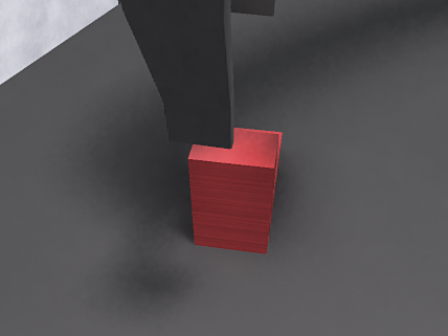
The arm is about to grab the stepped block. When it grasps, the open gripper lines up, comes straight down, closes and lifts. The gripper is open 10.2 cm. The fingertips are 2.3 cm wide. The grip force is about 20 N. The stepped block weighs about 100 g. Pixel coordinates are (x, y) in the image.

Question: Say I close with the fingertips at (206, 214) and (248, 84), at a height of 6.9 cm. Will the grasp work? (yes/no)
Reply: no
